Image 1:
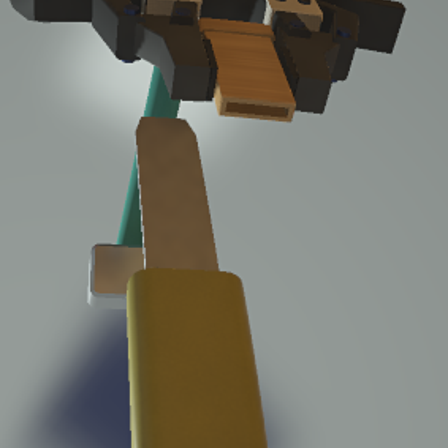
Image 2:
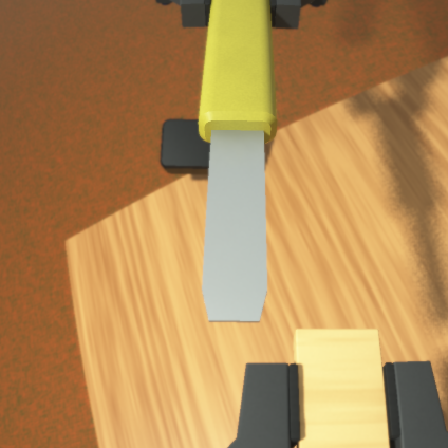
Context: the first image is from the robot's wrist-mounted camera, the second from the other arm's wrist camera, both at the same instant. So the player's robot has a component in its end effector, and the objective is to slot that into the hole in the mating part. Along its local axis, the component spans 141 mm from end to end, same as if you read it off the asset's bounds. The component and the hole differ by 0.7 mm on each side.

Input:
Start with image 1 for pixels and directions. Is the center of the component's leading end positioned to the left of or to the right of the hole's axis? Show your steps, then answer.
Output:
Tip at (163, 119), hole at (257, 109)
Gap along the axis ≈ 0.7 mm
Pushed straight in, it lands at (163, 117)
Its miss has a component of 94.0 px left
Scale that way ≈ 3.74 px/mm
Offset = 94.0 / 3.74 = 25.1 mm
Answer: Left
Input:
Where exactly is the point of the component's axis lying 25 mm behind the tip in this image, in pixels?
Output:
(170, 176)
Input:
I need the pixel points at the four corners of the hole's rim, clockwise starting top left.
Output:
(226, 101), (289, 108), (287, 118), (225, 112)
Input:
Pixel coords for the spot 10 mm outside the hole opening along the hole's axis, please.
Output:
(263, 131)
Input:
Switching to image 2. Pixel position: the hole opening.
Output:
(335, 333)
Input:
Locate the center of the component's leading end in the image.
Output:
(234, 321)
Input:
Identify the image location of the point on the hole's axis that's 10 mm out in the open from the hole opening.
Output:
(332, 296)
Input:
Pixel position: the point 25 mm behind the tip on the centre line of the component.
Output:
(235, 232)
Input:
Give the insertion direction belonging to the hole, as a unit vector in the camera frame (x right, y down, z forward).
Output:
[0.00, 0.88, -0.48]
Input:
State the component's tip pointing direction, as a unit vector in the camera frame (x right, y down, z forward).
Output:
[0.00, 0.88, -0.48]
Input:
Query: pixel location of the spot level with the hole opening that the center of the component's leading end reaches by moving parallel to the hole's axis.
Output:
(234, 324)
